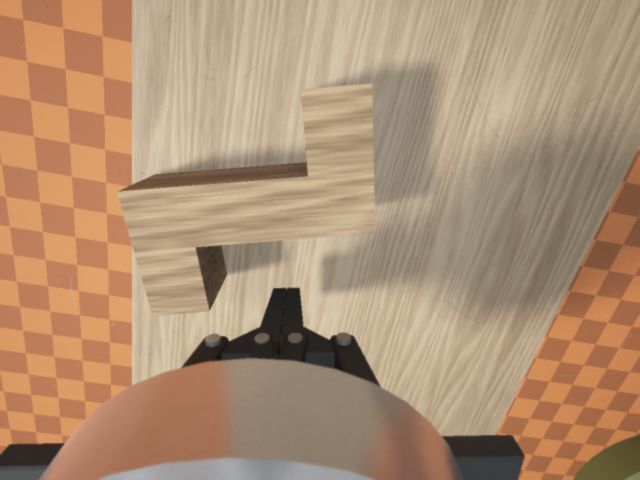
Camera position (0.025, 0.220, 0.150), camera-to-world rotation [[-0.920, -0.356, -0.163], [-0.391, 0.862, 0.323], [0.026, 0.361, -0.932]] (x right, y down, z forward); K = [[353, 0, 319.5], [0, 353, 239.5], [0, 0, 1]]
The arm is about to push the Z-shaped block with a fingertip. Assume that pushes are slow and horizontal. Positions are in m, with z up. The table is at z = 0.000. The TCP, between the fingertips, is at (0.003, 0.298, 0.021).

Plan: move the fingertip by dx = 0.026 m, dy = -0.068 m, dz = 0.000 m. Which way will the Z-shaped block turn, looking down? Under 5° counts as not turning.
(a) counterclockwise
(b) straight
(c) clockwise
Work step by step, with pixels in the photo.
The push goes from (287, 307) to (287, 126).
In the photo, it goes mostly up.
The center of mass is at (256, 201). Projected to the push's height, it's at (254, 205).
The push's line passes right of the center of mass.
Pushing up, right of the center of mass, turns it counterclockwise.
Answer: a
